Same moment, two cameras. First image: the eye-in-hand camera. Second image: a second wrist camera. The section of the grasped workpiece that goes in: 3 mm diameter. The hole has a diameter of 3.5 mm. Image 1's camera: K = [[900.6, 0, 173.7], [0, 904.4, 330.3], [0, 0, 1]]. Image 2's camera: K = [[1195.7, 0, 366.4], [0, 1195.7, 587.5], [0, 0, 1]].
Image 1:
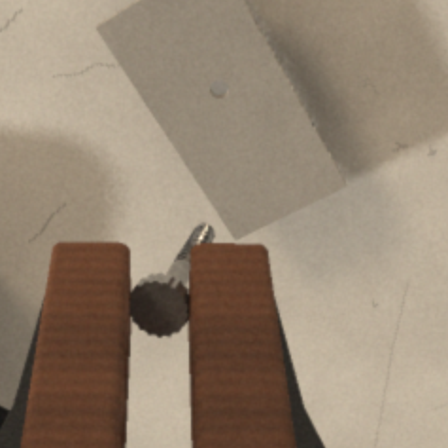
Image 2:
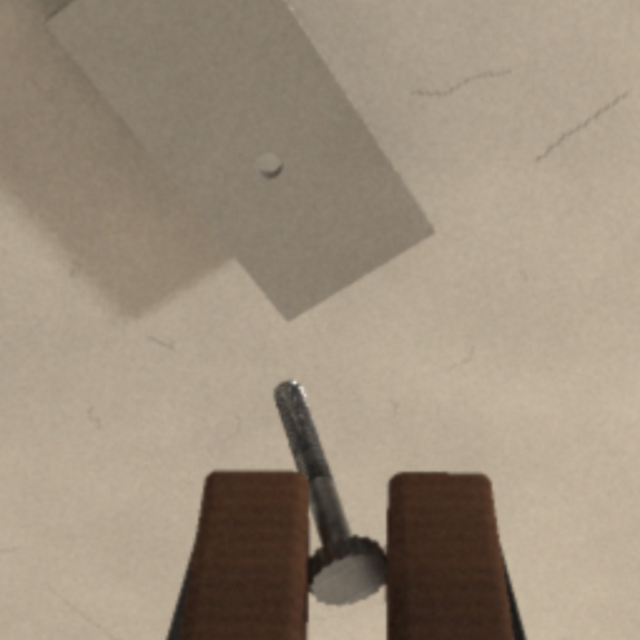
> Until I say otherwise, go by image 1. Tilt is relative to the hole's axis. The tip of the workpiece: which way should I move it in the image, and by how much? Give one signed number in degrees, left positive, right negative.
11°

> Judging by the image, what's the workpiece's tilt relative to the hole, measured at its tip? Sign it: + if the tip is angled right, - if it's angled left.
11°

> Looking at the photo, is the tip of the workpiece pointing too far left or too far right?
It's pointing too far right.

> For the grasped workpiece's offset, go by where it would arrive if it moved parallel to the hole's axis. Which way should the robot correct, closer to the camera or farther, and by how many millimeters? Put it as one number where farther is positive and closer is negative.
-0.6 mm

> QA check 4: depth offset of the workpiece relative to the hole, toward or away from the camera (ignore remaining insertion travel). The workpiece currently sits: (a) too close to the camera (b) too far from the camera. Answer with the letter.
b

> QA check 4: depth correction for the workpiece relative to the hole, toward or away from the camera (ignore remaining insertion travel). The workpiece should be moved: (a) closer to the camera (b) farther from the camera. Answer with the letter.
a

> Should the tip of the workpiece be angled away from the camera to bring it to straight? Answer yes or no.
no

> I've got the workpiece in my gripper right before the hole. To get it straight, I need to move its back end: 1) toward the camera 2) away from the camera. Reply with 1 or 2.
2

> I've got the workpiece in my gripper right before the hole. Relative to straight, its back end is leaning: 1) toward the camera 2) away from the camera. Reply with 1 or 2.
1
